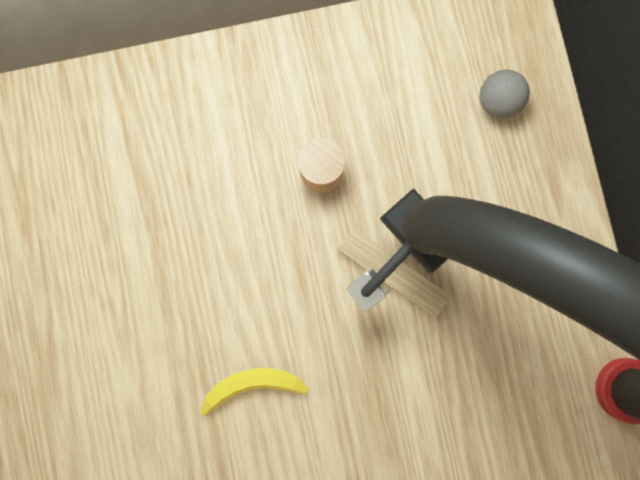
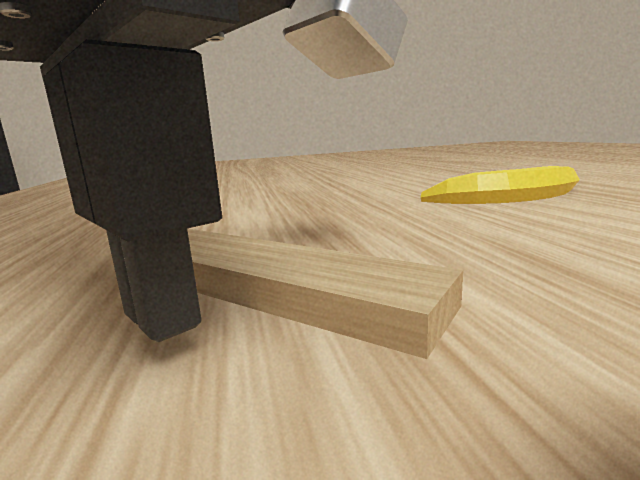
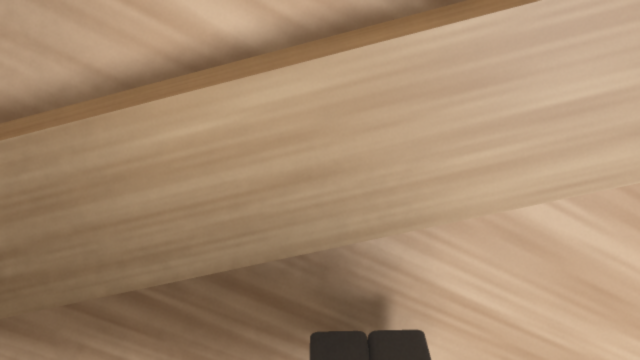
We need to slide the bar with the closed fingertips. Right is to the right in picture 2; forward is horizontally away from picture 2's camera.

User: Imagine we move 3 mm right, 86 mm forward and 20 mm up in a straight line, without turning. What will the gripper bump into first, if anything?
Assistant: Nothing
